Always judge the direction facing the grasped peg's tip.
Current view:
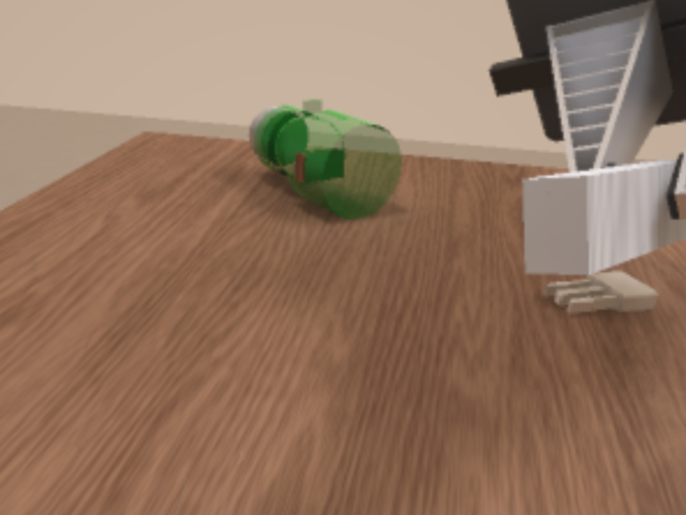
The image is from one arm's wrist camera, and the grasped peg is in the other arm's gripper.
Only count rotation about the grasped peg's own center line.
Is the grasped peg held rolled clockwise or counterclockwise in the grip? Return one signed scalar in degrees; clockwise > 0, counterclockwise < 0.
+4

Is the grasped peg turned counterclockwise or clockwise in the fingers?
clockwise
